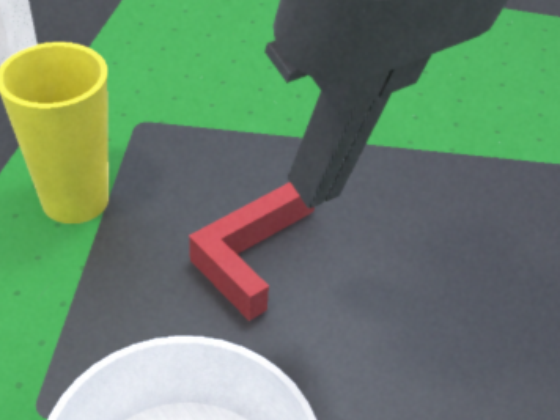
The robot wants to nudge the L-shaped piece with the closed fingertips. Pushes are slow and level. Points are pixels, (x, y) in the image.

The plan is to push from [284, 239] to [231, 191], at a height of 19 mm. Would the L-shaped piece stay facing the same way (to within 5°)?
No.
